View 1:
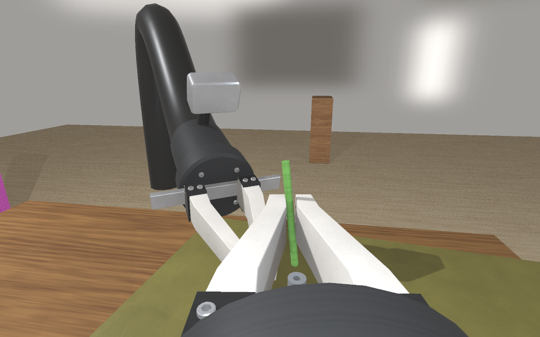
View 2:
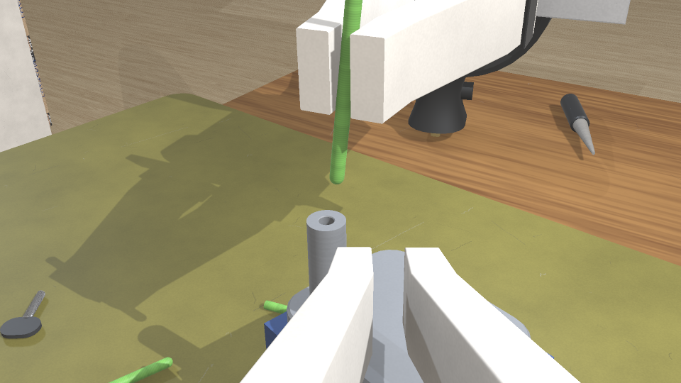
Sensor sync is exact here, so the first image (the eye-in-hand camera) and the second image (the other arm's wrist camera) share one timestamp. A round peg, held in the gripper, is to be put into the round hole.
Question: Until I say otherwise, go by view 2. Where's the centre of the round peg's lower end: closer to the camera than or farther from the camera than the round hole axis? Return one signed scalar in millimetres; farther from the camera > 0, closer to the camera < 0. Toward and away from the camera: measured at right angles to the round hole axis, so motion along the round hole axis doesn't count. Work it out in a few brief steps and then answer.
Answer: View 2: leading end at (336, 183), round hole at (326, 220)
View 1: leading end at (295, 266), round hole at (297, 277)
Let g be the gap along the axis, d the offset away from view 2's camera, and s the offset to the right in view 2
s ≈ 3.1 mm
In view 2 it looks 10.6 mm out along the axis: 0.85 g + 0.53 d - 0.01 s = 10.6
In view 1 it looks 6.5 mm out along the axis: 0.79 g - 0.52 d - 0.33 s = 6.5
Solving: g = 11.1 mm, d = 2.3 mm
=> 2.3
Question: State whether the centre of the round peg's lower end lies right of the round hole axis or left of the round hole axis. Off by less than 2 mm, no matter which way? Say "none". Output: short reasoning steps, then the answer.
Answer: Leading end at (336, 183), round hole at (326, 220)
Gap along the axis ≈ 11.1 mm
Pushed straight in, it lands at (336, 215)
Its miss has a component of 10.6 px right
Scale that way ≈ 3.37 px/mm
Offset = 10.6 / 3.37 = 3.1 mm
=> right
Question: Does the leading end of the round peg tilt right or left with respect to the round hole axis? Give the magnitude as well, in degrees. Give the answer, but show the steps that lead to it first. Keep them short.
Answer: Leading end at (336, 183)
50 mm back along its center line: (352, 11)
If it were straight, that would be at (333, 8)
The difference has a component of 18.9 px right
At about 4.0 px/mm, that's 18.9 / 4.0 = 4.7 mm
Its back end leans asin(4.7 / 50) = 5° that way, so its leading end points left
=> left, 5°
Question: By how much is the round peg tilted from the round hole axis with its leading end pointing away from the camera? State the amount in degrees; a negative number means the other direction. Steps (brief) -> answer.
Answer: If it were straight, the round peg would be seen about 61° from end-on
It's seen about 59° from end-on
Its back end leans 61 - 59 = 2° closer to the camera, so its leading end points farther from the camera
=> 2
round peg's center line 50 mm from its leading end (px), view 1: (288, 190)
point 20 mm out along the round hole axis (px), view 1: (297, 250)
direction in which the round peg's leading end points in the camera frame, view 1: [0.11, 0.95, 0.30]
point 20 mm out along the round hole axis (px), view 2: (324, 159)
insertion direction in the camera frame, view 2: [0.01, 0.87, 0.49]
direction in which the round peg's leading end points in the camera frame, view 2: [-0.08, 0.85, 0.52]
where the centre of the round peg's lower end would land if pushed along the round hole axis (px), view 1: (294, 281)
